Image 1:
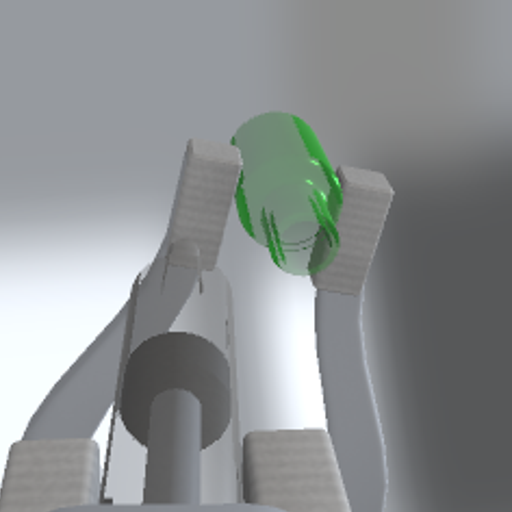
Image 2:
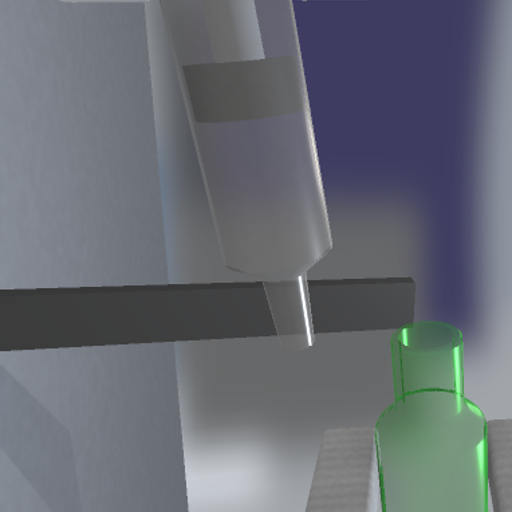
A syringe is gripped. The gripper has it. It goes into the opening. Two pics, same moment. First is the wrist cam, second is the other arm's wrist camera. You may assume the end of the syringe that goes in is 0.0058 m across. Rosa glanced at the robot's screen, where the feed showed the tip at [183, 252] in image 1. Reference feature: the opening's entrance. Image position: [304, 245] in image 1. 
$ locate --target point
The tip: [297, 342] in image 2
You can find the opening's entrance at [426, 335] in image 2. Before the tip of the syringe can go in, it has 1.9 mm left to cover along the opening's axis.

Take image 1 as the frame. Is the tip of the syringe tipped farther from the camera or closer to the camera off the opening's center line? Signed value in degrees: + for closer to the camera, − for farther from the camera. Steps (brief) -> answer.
Tip at [183, 252]
50 mm back along its center line: [171, 490]
If it were straight, that would be at [199, 482]
The difference has a component of 3.4 px farther from the camera
At about 8.29 px/mm, that's 3.4 / 8.29 = 0.4 mm
Its back end leans asin(0.4 / 50) = 0° that way
Answer: 0

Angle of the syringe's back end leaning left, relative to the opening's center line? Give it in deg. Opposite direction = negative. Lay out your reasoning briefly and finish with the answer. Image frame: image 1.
Tip at [183, 252]
50 mm back along its center line: [171, 490]
If it were straight, that would be at [199, 482]
The difference has a component of 28.5 px left
At about 10.24 px/mm, that's 28.5 / 10.24 = 2.8 mm
Its back end leans asin(2.8 / 50) = 3° that way, so its tip points right
Answer: 3

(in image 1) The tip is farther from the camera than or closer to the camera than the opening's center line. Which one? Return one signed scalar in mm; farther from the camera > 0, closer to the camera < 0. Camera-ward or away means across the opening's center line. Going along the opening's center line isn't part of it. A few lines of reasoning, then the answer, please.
Image 1: tip at [183, 252], opening at [304, 245]
Image 2: tip at [297, 342], opening at [426, 335]
Let g be the gap along the axis, d the offset away from image 1's camera, and s the offset to the right in image 1
s ≈ -17.9 mm
In image 1 it looks -4.7 mm out along the axis: 0.46 g + 0.88 d + 0.12 s = -4.7
In image 2 it looks 0.0 mm out along the axis: 0.89 g - 0.42 d + 0.18 s = 0.0
Solving: g = 1.8 mm, d = -3.8 mm
Answer: -3.8

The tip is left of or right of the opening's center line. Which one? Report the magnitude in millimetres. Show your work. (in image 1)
Tip at [183, 252], opening at [304, 245]
Gap along the axis ≈ 1.9 mm
Pushed straight in, it lands at [183, 247]
Its miss has a component of 119.1 px left
Scale that way ≈ 6.64 px/mm
Offset = 119.1 / 6.64 = 17.9 mm
Answer: left, 17.9 mm
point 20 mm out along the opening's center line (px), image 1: [328, 313]
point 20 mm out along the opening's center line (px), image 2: [419, 204]
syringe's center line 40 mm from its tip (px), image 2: [234, 35]
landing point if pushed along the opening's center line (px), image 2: [299, 354]

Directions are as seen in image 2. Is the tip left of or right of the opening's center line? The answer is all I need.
left

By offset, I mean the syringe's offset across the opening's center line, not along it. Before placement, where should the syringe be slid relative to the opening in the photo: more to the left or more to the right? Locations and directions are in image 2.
It should be slid more to the right.
